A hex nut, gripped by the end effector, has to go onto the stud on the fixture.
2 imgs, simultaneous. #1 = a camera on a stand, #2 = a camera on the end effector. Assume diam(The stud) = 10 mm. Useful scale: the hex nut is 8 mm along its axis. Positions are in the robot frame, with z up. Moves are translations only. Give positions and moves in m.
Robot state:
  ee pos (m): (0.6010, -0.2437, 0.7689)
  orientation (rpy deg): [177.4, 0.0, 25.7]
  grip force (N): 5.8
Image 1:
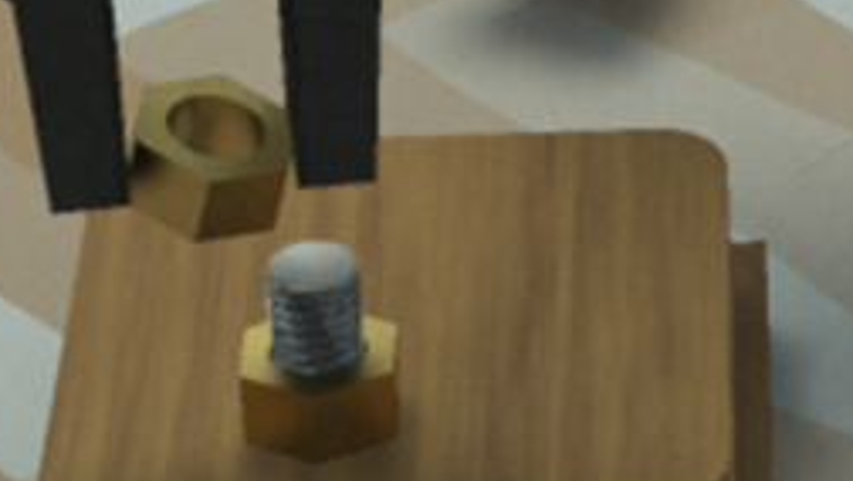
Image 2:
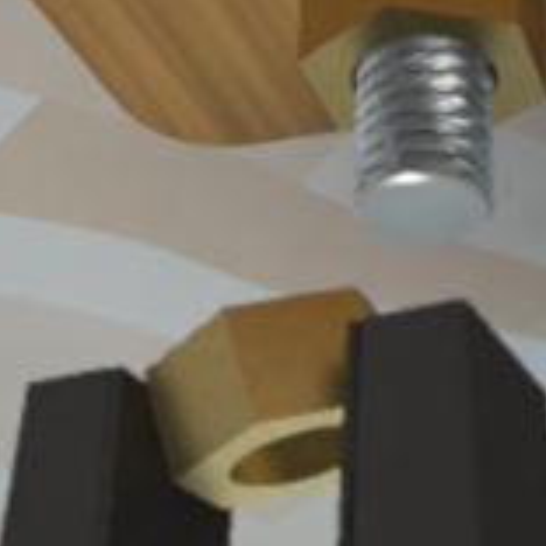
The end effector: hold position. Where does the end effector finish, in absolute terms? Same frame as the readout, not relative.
(0.6010, -0.2437, 0.7689)

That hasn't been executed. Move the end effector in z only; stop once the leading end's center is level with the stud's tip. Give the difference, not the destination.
(0.0000, 0.0000, -0.0090)

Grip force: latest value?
5.8 N
